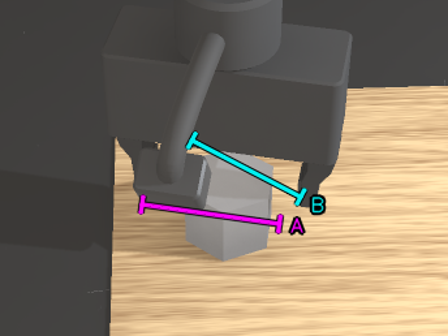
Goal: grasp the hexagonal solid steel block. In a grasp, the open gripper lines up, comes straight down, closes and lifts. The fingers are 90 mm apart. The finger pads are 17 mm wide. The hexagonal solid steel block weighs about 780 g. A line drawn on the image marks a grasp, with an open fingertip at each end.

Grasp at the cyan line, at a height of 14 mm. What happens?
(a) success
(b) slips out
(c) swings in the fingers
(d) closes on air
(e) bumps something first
d
